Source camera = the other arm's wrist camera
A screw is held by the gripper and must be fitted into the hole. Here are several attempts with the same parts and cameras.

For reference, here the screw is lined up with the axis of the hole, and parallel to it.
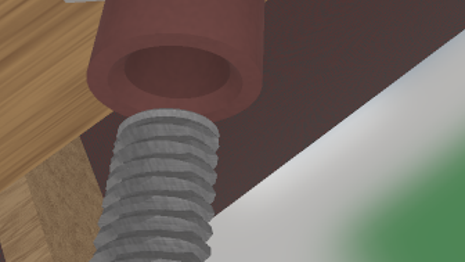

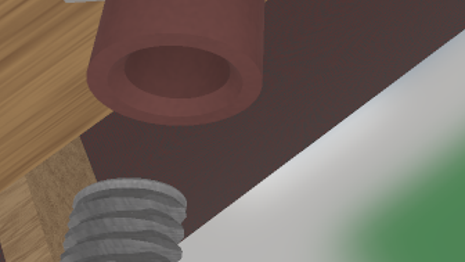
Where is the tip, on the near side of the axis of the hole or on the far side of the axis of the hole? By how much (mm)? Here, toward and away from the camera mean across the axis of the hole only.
0.4 mm to the near side

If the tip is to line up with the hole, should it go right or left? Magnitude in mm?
2.4 mm right

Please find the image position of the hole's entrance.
(176, 83)

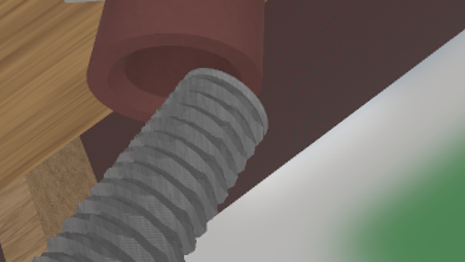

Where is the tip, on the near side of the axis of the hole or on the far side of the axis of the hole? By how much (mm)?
2.9 mm to the near side

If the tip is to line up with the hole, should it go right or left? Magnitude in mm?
5.1 mm left

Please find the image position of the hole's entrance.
(176, 83)

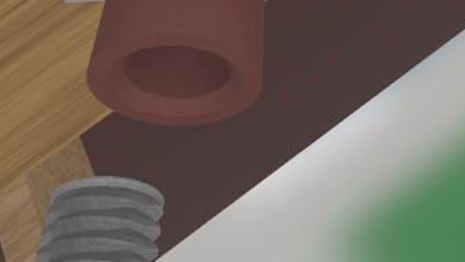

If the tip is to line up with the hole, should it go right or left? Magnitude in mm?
4.4 mm right

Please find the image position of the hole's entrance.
(176, 83)

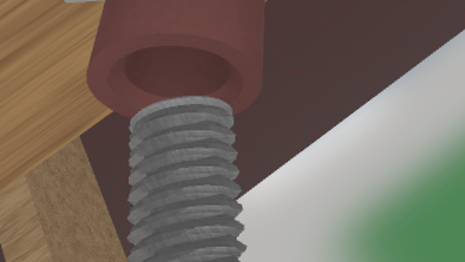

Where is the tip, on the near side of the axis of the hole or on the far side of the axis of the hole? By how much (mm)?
1.7 mm to the near side

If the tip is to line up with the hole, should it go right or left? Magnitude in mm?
1.0 mm left

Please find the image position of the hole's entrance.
(176, 83)

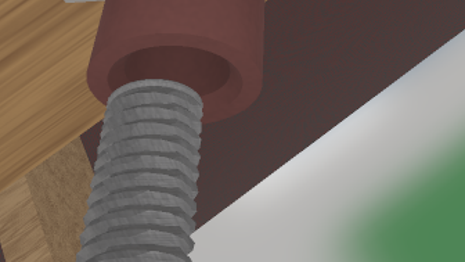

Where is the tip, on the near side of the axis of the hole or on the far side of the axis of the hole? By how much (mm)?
2.5 mm to the far side

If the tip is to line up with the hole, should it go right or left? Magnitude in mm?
1.7 mm right

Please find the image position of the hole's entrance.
(176, 83)

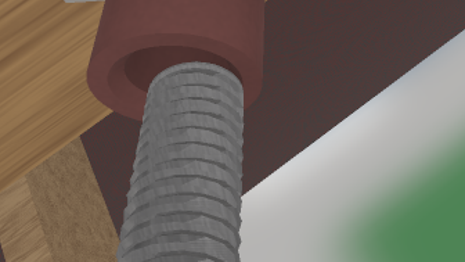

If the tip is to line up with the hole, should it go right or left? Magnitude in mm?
2.2 mm left

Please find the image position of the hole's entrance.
(176, 83)

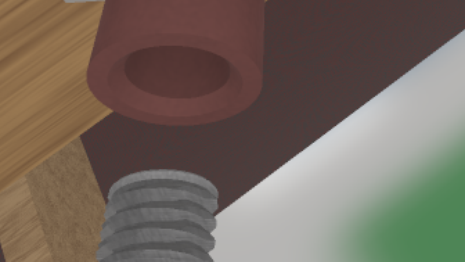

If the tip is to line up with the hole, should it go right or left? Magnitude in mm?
0.3 mm left

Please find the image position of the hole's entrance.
(176, 83)
